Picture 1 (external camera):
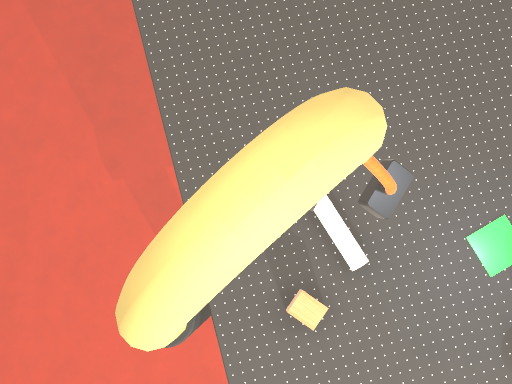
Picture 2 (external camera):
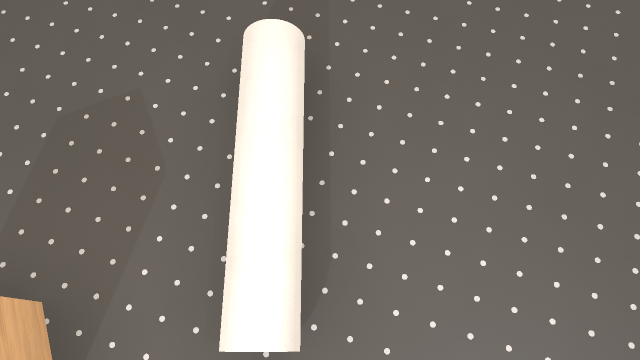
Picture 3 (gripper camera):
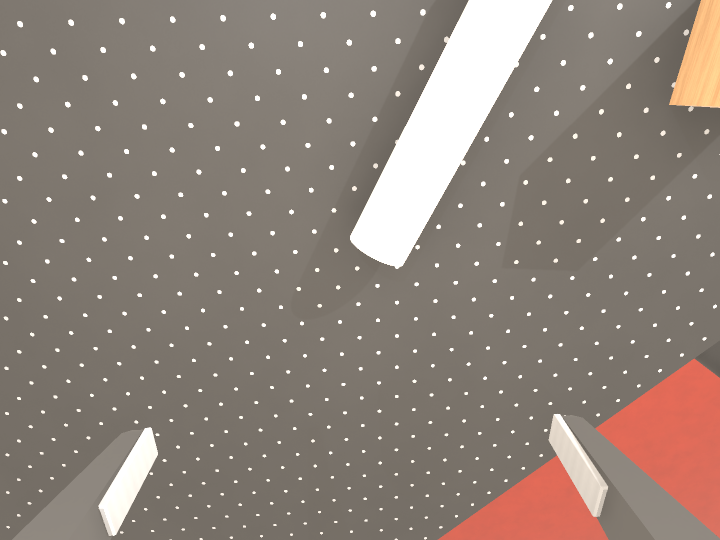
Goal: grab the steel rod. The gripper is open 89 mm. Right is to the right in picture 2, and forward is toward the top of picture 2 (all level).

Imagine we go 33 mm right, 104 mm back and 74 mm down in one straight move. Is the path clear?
Yes
